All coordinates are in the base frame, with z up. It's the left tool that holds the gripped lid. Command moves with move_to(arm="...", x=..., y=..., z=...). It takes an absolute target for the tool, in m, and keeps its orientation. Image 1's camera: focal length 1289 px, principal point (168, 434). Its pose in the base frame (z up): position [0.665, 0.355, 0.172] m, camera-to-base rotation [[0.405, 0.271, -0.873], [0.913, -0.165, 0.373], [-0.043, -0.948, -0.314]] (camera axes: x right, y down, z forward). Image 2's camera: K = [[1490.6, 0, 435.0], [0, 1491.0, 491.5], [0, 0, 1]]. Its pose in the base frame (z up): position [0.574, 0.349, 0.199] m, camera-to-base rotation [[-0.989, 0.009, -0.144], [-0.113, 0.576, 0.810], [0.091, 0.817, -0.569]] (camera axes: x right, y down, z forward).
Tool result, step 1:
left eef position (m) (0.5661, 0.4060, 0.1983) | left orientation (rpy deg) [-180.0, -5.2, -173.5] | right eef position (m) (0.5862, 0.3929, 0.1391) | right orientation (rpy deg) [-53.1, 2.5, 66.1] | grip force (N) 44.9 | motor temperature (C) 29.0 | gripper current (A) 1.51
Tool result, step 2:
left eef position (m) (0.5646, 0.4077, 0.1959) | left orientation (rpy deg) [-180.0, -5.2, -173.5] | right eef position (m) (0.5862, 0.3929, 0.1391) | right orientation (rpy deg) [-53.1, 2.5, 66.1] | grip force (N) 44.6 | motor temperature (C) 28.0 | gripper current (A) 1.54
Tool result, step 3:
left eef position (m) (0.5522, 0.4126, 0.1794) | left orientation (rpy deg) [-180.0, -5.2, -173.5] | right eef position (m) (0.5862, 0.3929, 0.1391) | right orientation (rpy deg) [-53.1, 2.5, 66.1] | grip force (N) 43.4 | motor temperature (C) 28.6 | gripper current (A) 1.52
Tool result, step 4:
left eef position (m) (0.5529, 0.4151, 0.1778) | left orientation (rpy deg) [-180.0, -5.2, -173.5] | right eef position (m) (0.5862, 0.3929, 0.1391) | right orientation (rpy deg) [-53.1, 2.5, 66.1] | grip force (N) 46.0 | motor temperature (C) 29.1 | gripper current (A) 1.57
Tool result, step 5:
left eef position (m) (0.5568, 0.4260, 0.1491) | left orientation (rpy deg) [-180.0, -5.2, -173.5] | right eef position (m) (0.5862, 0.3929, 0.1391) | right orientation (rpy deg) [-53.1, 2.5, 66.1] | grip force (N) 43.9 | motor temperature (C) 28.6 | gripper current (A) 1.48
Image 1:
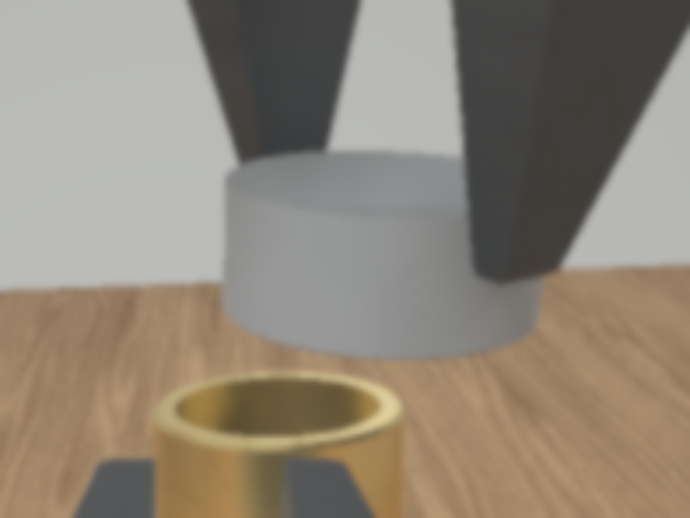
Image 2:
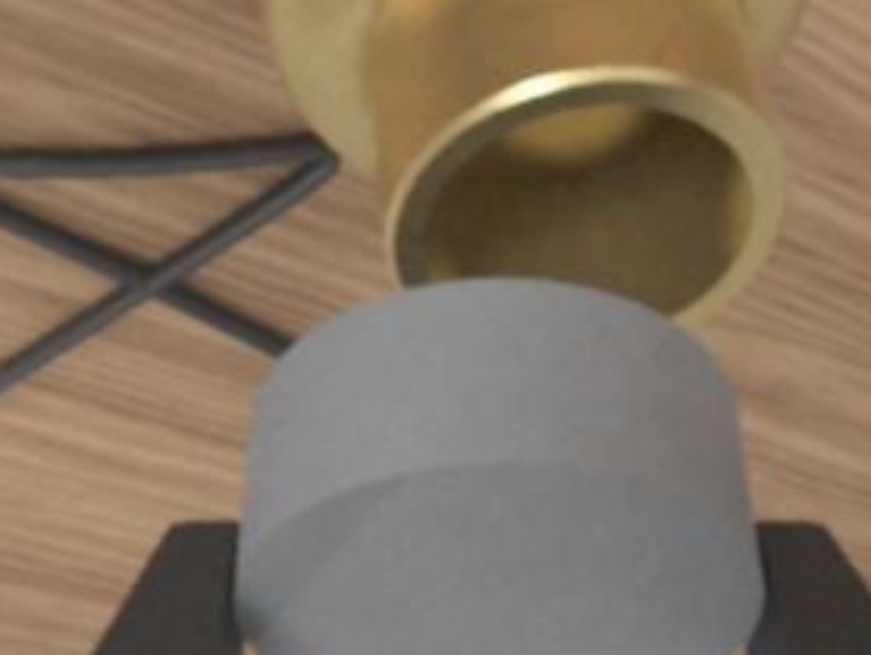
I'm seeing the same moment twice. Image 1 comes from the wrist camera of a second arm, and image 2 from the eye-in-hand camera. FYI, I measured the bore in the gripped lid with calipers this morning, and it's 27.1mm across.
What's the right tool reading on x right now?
0.5862
